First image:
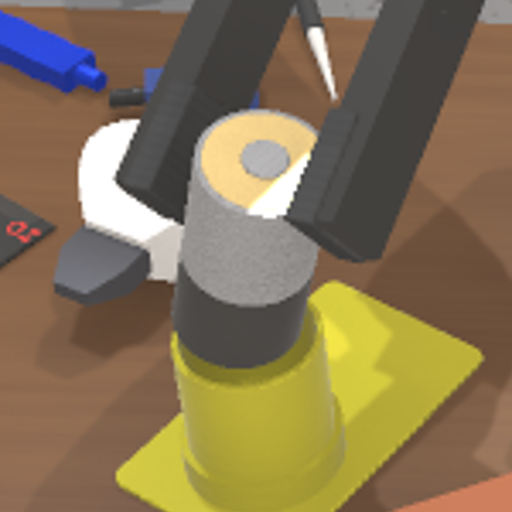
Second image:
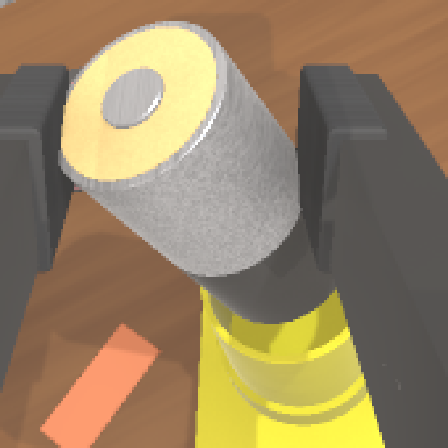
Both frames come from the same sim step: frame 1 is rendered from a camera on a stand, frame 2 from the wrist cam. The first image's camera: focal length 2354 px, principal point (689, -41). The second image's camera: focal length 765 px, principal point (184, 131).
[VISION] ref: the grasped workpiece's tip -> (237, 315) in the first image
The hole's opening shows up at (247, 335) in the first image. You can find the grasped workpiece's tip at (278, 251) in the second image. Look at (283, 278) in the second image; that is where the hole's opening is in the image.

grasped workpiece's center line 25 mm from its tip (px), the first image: (248, 255)
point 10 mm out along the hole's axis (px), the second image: (278, 259)
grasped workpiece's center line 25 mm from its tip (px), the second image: (229, 200)
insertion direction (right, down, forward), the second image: [0.21, 0.56, 0.80]
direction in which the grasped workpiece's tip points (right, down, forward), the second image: [0.47, 0.52, 0.71]
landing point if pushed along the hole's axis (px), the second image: (283, 268)
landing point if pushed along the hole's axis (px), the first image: (241, 341)
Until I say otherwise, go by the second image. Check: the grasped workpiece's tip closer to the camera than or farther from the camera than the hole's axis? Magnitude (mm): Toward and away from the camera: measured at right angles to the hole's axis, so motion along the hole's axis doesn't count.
2 mm farther
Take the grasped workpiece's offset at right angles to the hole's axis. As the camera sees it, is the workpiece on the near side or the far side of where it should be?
the far side
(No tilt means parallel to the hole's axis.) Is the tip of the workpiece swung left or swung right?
It's swung right.
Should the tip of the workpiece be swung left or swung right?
It should be swung left.
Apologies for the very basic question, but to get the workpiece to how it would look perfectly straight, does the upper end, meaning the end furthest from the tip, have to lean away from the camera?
No
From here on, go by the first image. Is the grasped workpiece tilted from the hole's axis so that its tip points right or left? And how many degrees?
11 degrees left
